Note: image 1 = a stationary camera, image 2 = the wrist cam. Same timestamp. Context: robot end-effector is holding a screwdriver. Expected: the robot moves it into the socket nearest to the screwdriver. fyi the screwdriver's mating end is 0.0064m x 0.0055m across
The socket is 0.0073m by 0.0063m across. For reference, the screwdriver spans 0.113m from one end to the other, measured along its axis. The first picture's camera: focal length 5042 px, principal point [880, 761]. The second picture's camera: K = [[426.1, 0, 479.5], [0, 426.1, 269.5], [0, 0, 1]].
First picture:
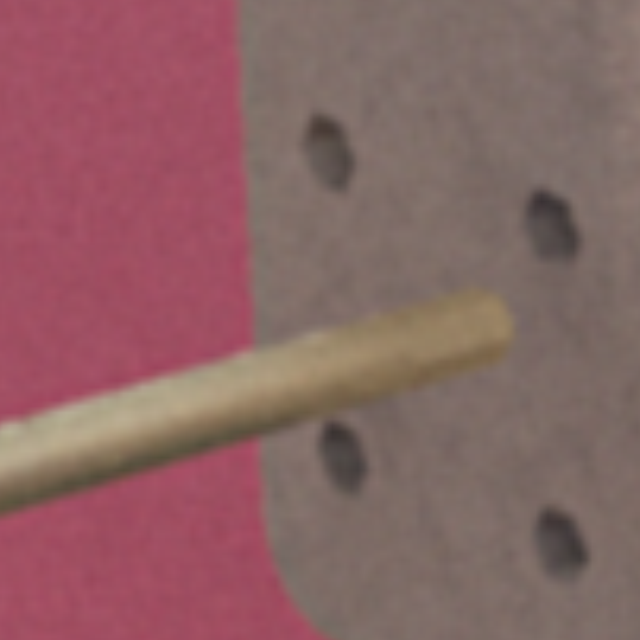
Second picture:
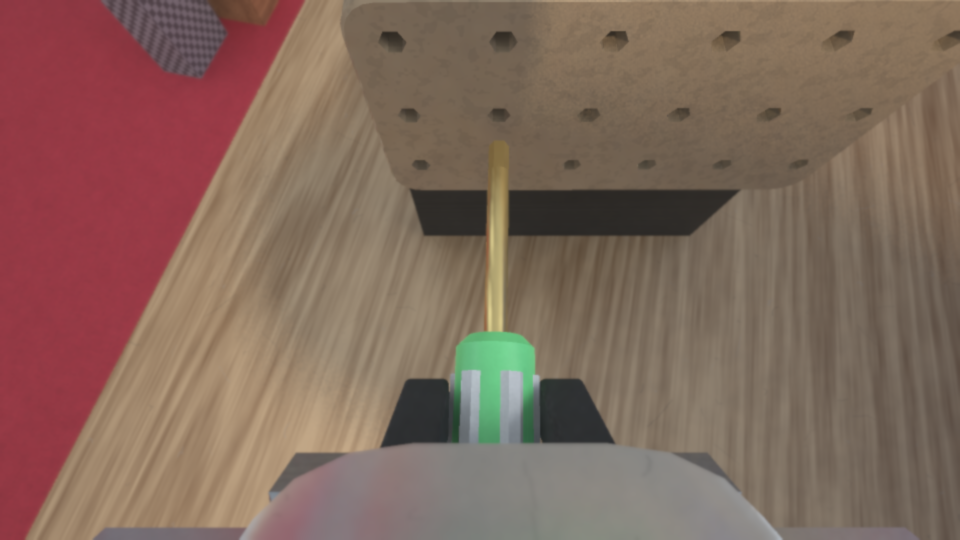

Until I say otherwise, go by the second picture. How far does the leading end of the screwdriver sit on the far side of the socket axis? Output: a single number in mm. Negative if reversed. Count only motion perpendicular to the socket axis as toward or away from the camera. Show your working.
The second picture: tip at [498, 145], socket at [499, 115]
The first picture: tip at [493, 323], socket at [551, 231]
Let g be the gap along the axis, d the offset away from the second picture's camera, and s the offset to the right in the second picture
s ≈ -0.2 mm
In the second picture it looks 8.8 mm out along the axis: 0.77 g + 0.64 d = 8.8
In the first picture it looks 5.5 mm across the axis (down is positive): 0.93 d + 0.37 s = 5.5
Solving: g = 6.4 mm, d = 6.0 mm
=> 6.0
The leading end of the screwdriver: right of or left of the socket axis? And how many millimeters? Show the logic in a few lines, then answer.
Tip at [498, 145], socket at [499, 115]
Gap along the axis ≈ 6.5 mm
Pushed straight in, it lands at [498, 128]
Its miss has a component of 0.6 px left
Scale that way ≈ 3.17 px/mm
Offset = 0.6 / 3.17 = 0.2 mm
=> Left, 0.2 mm
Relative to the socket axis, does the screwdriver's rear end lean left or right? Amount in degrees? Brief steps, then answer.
Tip at [498, 145]
50 mm back along its center line: [496, 296]
If it were straight, that would be at [501, 296]
The difference has a component of 5.4 px left
At about 3.61 px/mm, that's 5.4 / 3.61 = 1.5 mm
Its rear end leans asin(1.5 / 50) = 2° that way, so its tip points right
=> Left, 2°
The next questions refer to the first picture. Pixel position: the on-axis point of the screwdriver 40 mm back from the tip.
[78, 449]
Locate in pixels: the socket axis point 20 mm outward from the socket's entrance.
[358, 291]
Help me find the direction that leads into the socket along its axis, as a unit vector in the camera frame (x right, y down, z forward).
[0.70, -0.30, 0.65]
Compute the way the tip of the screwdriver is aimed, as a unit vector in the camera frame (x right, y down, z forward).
[0.72, -0.29, 0.63]
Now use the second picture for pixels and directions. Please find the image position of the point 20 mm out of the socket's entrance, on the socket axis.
[500, 171]
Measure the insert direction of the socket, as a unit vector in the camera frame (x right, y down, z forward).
[0.00, -0.94, 0.34]
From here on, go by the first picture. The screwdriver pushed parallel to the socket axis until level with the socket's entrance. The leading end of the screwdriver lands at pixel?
[554, 303]
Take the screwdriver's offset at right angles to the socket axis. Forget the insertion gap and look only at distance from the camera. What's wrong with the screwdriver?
Too far from the camera.
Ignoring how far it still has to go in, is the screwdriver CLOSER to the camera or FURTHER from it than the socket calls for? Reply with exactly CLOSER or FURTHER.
FURTHER
